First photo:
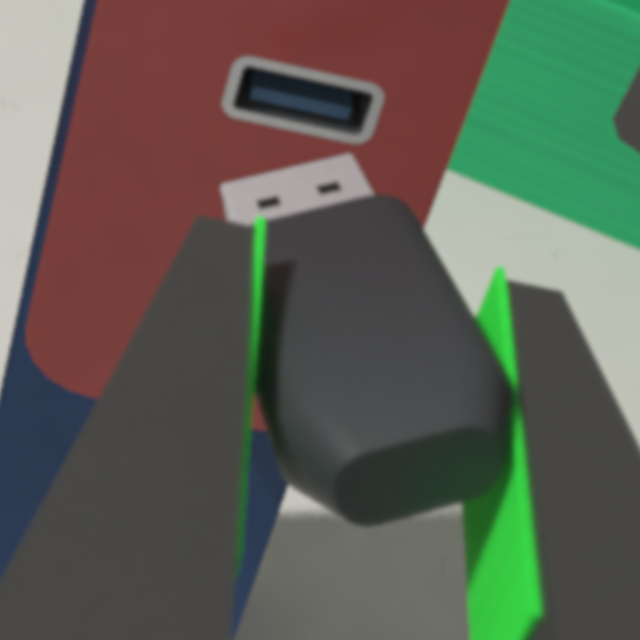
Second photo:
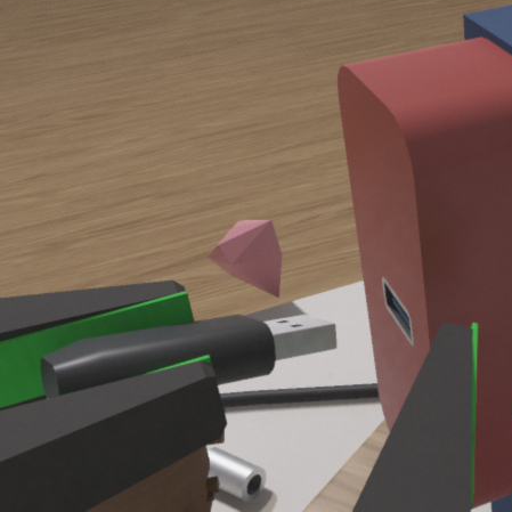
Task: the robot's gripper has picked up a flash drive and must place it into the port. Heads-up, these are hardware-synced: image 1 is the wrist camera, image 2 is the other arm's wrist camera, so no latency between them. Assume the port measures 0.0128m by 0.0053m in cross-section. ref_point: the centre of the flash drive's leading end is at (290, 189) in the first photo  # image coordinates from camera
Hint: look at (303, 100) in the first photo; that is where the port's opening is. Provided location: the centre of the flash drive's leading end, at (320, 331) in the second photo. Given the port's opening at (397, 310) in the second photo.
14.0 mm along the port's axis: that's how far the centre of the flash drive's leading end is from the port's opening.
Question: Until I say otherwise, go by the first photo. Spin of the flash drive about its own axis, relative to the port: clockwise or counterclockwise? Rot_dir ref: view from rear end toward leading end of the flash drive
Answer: counterclockwise

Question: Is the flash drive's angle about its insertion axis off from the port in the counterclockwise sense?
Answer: Yes.

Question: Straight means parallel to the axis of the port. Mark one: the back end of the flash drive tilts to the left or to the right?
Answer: right

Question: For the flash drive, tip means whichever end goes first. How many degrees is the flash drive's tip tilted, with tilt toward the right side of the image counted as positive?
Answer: -12.4°

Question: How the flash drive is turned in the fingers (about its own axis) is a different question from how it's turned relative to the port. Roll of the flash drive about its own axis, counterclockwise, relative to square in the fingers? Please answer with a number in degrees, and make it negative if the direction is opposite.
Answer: 23.6

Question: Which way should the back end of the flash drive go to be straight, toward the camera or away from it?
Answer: Away from the camera, by 12.7°.

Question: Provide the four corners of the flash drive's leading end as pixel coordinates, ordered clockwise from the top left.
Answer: (219, 183), (352, 151), (359, 196), (228, 227)

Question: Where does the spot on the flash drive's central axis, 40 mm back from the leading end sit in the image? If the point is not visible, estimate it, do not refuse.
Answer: (404, 444)

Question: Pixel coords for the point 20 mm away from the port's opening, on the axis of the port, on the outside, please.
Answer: (297, 235)

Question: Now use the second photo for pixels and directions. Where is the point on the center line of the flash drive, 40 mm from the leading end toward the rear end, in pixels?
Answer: (76, 376)

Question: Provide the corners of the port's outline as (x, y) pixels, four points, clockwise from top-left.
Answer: (383, 280), (409, 317), (412, 341), (386, 304)

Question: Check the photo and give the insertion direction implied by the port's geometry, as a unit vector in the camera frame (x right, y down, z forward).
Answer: [0.90, -0.26, 0.34]

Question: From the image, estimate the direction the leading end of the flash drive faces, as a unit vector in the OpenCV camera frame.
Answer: [0.80, -0.11, 0.59]

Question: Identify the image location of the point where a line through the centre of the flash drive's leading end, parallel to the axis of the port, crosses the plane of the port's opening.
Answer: (396, 308)

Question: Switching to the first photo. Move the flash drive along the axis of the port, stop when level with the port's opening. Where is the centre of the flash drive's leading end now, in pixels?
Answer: (294, 98)
